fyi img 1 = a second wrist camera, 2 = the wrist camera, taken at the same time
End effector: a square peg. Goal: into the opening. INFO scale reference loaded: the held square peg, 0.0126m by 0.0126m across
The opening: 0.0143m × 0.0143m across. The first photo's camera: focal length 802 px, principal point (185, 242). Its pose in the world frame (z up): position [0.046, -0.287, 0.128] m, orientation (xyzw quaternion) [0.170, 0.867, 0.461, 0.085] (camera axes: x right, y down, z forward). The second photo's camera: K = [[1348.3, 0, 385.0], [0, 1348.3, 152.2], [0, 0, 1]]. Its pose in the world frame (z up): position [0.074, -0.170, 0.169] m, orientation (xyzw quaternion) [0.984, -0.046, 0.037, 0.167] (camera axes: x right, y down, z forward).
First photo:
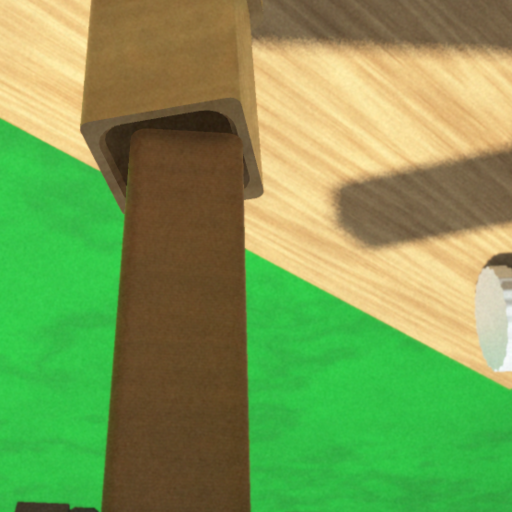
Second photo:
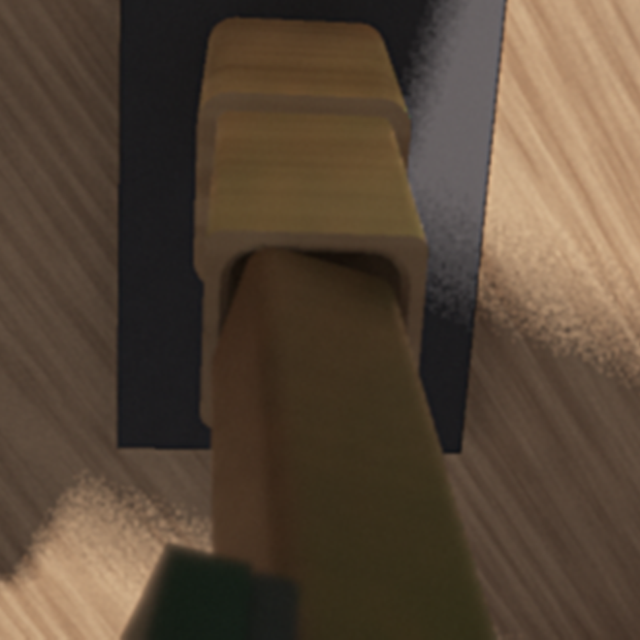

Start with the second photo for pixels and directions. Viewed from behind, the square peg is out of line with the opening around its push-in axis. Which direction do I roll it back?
Counterclockwise
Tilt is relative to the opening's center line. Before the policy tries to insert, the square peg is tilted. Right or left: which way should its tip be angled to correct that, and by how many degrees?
Right, 2 degrees
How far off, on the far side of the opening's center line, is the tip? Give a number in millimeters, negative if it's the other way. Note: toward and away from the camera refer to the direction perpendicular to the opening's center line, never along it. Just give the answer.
-1
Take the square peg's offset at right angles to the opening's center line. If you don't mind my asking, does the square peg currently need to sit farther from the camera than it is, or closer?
farther
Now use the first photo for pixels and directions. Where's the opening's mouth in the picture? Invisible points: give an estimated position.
(176, 162)
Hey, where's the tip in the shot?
(184, 167)
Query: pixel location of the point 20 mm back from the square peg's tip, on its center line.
(180, 319)
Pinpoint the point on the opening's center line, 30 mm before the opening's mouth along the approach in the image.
(177, 406)
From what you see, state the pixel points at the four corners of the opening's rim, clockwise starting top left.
(98, 132), (225, 110), (247, 190), (134, 207)
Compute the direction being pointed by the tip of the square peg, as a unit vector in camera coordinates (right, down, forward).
[0.02, -0.83, 0.55]
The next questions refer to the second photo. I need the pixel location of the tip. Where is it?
(303, 329)
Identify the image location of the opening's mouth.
(312, 333)
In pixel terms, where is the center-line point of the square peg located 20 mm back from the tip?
(321, 461)
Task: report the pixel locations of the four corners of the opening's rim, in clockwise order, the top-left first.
(228, 251), (405, 256), (392, 411), (222, 408)
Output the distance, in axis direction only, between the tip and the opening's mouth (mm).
0
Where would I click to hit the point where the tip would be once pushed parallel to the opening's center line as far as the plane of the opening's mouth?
(303, 327)
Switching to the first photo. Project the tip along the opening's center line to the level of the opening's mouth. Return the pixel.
(184, 164)
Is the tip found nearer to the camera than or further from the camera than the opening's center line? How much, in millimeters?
0 mm
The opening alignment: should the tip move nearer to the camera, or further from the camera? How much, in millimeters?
0 mm
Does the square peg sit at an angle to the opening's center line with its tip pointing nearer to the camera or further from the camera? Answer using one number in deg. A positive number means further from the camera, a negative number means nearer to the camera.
0
